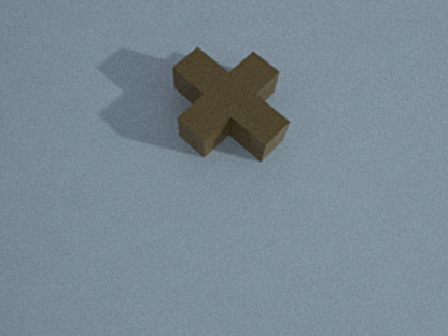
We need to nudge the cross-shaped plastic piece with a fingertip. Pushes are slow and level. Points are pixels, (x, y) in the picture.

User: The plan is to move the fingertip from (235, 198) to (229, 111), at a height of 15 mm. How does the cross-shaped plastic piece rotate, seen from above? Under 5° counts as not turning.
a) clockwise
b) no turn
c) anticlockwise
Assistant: b

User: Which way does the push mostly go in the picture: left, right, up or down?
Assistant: up
